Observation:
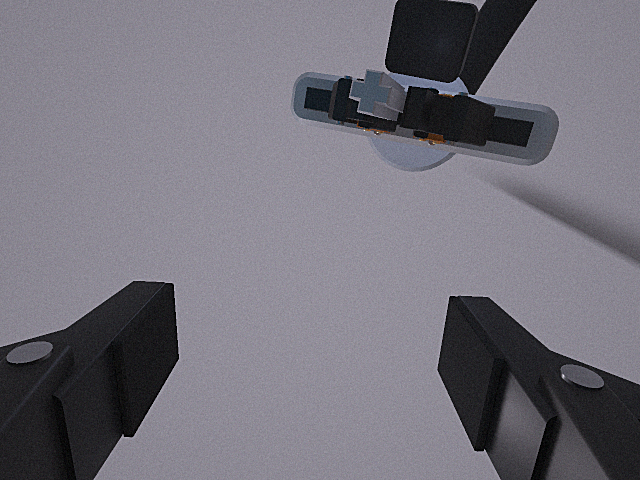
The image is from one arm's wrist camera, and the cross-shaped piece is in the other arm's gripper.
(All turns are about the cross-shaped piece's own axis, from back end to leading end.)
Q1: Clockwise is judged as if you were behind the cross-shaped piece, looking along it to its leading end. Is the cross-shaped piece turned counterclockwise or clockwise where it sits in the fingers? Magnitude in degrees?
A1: 2° counterclockwise
